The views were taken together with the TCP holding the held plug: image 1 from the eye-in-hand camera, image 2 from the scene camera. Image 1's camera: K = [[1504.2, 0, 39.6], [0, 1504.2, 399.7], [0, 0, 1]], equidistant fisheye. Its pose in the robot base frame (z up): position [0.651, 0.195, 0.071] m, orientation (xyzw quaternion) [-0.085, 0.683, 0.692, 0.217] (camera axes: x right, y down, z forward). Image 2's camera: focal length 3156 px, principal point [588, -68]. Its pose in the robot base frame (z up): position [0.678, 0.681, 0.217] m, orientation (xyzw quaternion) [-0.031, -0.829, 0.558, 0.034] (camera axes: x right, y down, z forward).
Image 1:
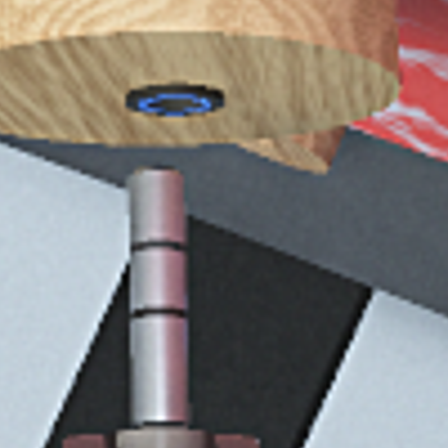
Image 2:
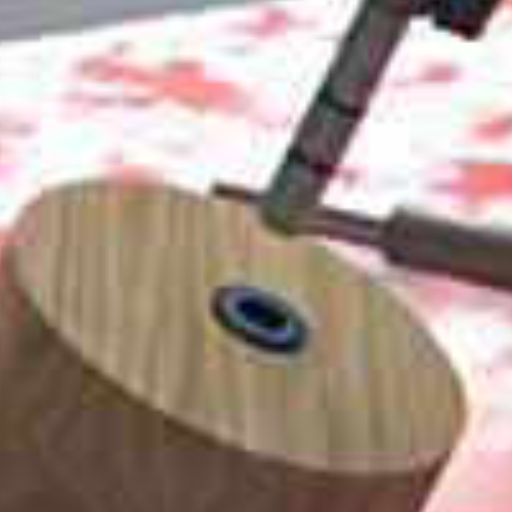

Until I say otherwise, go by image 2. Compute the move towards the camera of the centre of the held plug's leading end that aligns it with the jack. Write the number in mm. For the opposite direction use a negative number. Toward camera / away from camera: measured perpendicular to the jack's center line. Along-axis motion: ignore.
4
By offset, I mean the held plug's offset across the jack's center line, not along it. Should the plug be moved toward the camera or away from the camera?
toward the camera
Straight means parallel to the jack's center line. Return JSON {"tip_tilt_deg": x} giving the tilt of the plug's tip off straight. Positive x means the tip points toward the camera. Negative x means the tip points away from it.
{"tip_tilt_deg": 5.9}
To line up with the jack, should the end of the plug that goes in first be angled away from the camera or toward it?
away
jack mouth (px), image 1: [175, 104]
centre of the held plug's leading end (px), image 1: [155, 170]
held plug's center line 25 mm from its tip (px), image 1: [160, 388]
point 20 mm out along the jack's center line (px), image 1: [177, 274]
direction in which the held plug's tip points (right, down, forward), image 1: [0.00, -0.99, 0.14]
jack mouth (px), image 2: [261, 314]
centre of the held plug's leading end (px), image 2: [277, 229]
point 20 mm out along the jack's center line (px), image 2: [335, 168]
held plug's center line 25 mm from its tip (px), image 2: [373, 37]
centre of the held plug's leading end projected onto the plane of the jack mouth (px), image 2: [246, 291]
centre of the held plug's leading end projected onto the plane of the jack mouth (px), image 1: [155, 96]
